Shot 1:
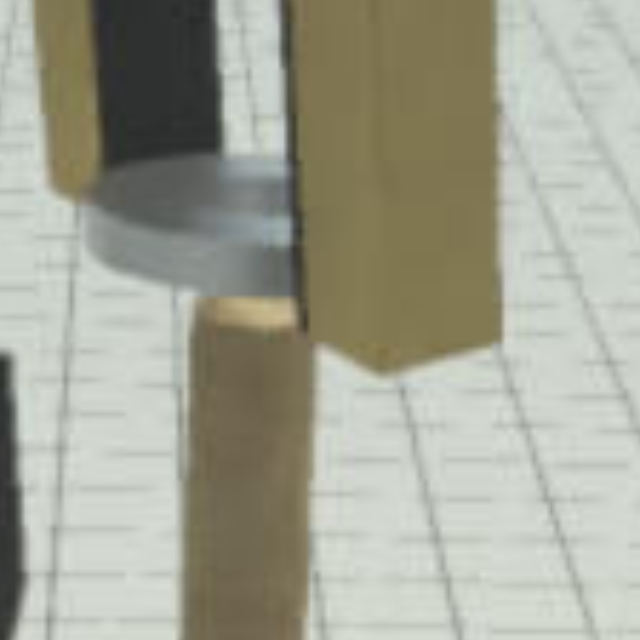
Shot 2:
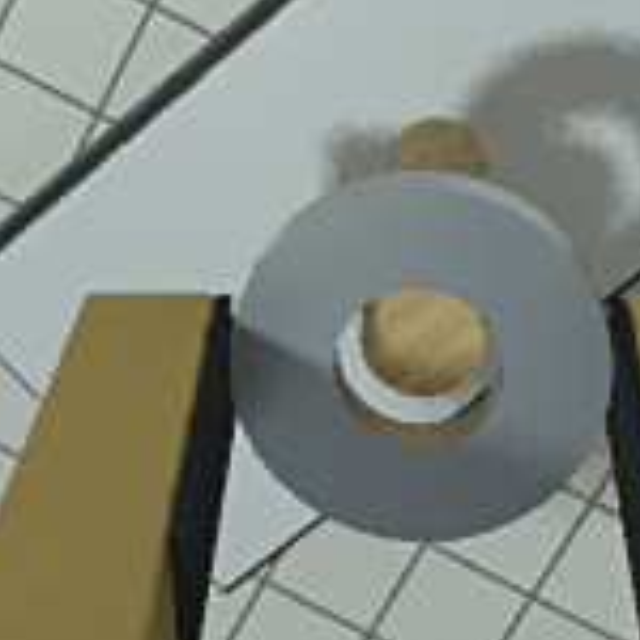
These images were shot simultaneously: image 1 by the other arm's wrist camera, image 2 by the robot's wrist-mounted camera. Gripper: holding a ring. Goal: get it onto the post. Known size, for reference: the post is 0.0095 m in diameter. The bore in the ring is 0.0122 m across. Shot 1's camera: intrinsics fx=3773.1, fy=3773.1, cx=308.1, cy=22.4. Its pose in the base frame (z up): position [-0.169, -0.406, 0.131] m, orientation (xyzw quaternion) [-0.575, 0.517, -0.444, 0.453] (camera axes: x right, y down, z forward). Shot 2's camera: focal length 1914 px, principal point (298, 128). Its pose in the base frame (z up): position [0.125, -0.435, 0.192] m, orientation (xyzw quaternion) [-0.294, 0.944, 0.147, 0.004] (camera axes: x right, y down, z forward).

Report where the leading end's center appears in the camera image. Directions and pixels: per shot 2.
(420, 347)

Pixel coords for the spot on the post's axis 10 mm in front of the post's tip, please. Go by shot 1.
(260, 177)

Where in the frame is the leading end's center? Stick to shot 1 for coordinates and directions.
(271, 250)

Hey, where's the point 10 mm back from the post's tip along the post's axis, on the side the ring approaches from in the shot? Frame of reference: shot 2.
(416, 393)

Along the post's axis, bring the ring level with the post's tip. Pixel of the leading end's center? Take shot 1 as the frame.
(269, 308)

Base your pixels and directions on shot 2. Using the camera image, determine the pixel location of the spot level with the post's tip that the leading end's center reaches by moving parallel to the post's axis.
(422, 325)

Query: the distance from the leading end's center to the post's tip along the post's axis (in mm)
4

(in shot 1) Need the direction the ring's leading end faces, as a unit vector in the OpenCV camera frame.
[-0.04, 0.98, 0.19]

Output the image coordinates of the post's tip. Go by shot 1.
(255, 309)

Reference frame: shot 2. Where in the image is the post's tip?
(421, 339)

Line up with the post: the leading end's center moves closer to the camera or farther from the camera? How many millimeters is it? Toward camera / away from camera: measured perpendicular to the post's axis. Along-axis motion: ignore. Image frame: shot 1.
1 mm closer

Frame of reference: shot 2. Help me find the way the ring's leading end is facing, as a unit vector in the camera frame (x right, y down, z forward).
[0.10, -0.28, 0.96]
